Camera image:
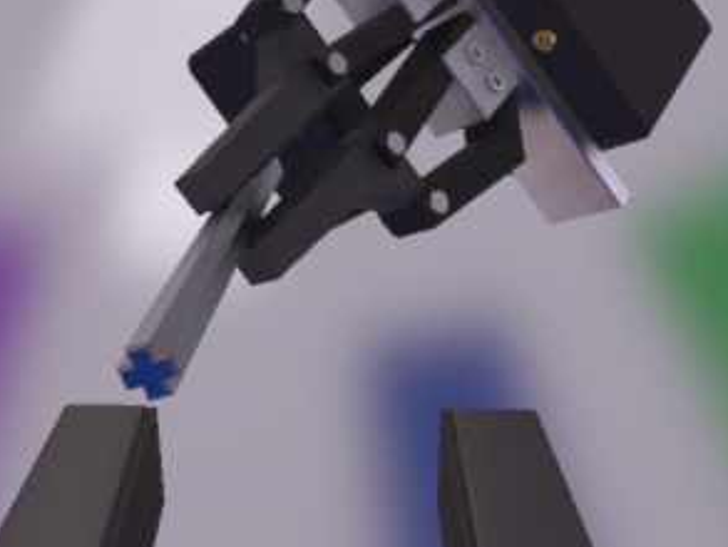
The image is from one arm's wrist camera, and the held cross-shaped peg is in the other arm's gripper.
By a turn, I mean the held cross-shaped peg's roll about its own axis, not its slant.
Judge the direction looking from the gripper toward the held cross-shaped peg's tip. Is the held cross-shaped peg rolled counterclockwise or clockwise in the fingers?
counterclockwise
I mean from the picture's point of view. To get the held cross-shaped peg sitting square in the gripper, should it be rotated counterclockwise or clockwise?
counterclockwise
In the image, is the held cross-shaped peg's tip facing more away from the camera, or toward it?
toward
